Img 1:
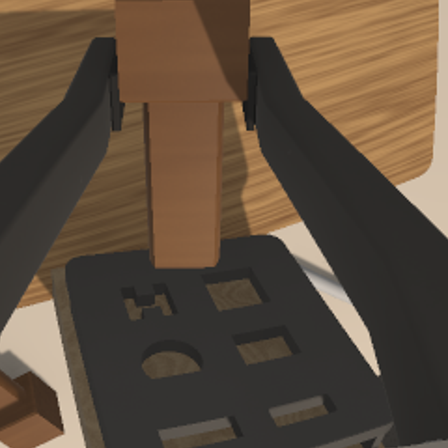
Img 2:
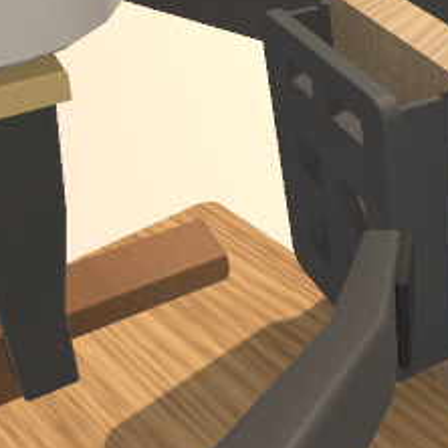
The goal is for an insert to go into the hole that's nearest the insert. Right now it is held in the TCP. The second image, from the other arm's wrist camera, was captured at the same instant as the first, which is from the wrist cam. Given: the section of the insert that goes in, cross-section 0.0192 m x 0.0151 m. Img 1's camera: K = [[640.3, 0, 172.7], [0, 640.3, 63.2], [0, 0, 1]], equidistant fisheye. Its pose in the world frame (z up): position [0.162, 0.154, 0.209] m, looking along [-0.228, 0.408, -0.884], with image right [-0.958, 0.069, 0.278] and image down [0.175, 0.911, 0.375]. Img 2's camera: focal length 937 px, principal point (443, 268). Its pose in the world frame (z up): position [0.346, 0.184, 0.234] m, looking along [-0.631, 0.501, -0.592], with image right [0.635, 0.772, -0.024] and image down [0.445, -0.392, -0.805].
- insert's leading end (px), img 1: (184, 255)
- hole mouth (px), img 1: (172, 361)
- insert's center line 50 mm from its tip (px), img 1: (183, 93)
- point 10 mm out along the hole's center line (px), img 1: (174, 340)
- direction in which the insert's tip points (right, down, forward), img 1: [0.01, 0.91, 0.41]
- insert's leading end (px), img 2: (215, 248)
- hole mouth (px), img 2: (352, 203)
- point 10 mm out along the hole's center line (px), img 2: (322, 213)
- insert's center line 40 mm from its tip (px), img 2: (78, 298)
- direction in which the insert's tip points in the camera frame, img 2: [0.80, -0.35, 0.48]
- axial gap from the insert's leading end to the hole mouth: 44.2 mm
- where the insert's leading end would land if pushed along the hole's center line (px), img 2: (352, 203)
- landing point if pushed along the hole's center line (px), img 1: (172, 361)
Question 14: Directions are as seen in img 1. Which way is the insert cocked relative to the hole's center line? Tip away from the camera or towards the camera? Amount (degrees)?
away, 3 degrees
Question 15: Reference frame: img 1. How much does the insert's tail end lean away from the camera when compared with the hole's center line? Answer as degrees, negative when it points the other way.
-3
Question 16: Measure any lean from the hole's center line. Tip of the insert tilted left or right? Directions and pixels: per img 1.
Right
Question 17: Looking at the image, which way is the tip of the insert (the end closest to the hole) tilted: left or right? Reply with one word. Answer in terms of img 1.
right
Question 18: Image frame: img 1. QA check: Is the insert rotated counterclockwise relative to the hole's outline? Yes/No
No
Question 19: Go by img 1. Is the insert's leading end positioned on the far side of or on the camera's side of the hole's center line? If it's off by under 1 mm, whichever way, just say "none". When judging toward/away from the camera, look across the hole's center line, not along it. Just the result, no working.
none
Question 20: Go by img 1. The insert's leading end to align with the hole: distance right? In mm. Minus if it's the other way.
-0.2
